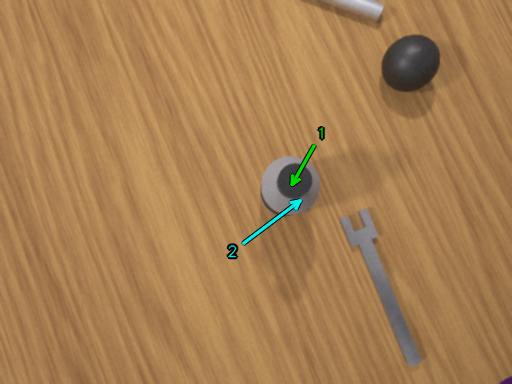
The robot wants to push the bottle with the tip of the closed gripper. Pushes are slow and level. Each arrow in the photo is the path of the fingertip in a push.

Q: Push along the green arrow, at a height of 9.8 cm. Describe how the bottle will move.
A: It starts to tip over.
